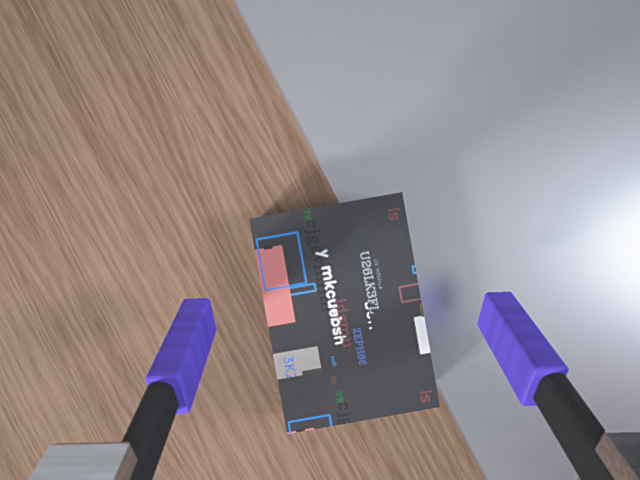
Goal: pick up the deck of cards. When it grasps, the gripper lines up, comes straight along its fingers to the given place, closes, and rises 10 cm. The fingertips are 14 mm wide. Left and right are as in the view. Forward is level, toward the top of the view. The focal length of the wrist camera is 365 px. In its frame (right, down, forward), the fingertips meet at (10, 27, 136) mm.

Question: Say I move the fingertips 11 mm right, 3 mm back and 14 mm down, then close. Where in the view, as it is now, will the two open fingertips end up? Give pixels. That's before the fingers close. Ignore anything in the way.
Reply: (249, 315) and (490, 310)

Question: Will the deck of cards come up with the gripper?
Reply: Yes

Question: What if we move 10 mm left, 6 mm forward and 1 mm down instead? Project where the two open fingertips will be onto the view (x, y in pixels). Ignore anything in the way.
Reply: (187, 298) and (451, 292)

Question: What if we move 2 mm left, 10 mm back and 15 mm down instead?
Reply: (218, 333) and (459, 327)
